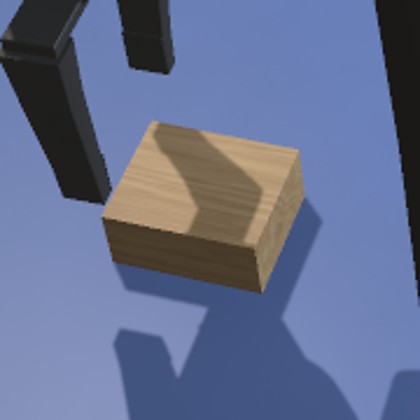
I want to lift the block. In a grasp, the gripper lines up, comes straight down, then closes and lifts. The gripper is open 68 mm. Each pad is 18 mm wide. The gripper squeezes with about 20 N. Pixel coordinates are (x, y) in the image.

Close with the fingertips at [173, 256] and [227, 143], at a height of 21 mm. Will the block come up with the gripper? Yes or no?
Yes
